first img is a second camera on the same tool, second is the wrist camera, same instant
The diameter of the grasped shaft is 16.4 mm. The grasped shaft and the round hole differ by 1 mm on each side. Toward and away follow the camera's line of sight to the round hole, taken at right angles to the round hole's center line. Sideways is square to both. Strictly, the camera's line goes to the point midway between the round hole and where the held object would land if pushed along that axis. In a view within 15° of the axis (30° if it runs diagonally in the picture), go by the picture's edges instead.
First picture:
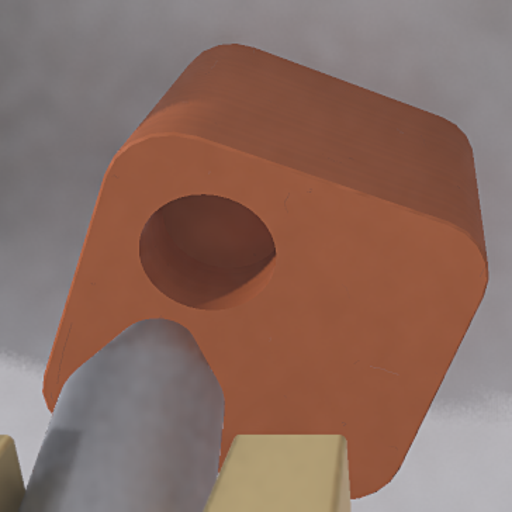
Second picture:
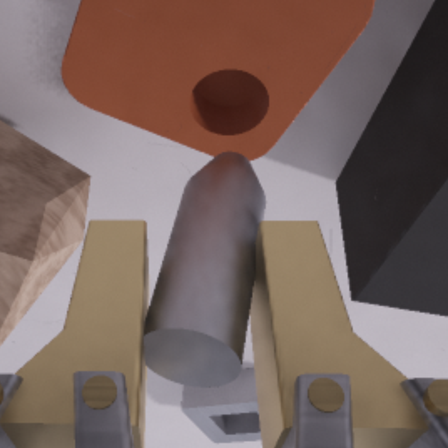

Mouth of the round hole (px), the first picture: (208, 253)
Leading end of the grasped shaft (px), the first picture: (156, 349)
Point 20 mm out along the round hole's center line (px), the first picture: (169, 340)
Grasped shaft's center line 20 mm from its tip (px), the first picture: (125, 484)
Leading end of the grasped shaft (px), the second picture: (231, 168)
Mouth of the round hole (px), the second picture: (229, 104)
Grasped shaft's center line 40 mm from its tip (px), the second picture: (196, 323)
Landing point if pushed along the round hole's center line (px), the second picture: (233, 104)
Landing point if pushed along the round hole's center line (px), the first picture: (201, 253)
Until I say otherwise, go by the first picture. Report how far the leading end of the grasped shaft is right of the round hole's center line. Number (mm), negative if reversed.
-1
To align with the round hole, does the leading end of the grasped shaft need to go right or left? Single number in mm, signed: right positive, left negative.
1
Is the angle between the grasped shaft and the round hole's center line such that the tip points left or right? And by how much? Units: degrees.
Left, 7.8°
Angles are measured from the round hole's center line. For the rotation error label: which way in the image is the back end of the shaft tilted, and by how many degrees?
Right, 7.8°
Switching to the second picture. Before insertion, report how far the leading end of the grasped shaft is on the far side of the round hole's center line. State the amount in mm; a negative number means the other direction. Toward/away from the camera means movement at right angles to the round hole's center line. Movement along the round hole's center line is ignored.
0
